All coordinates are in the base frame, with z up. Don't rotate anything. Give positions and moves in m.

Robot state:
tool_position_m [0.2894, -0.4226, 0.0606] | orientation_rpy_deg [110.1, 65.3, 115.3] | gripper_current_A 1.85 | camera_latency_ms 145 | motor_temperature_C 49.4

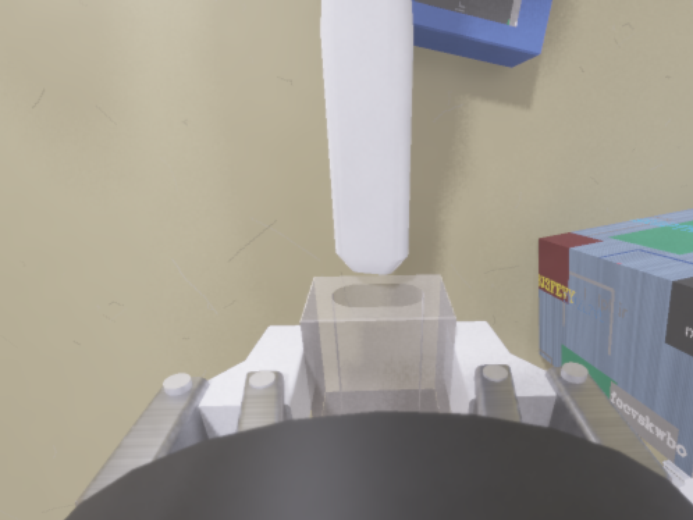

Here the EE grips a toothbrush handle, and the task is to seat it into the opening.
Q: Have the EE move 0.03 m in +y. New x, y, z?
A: [0.2894, -0.3926, 0.0606]

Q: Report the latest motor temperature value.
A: 49.4 C
